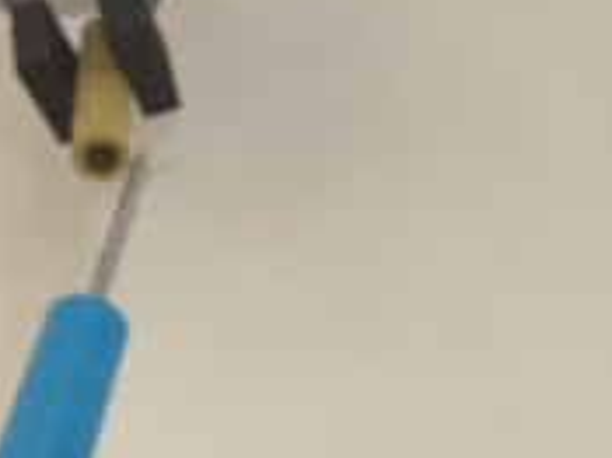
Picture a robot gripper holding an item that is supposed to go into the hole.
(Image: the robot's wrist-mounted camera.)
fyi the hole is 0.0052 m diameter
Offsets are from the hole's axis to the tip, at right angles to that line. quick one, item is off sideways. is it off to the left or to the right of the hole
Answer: to the right
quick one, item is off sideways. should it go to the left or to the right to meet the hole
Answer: to the left
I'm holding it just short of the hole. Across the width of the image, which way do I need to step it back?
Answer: To the left.
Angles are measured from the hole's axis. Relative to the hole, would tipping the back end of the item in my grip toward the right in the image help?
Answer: Yes
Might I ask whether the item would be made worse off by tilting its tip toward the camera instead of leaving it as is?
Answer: Yes
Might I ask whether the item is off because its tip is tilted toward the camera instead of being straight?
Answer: Yes
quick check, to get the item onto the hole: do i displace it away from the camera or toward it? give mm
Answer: away from the camera, 1 mm
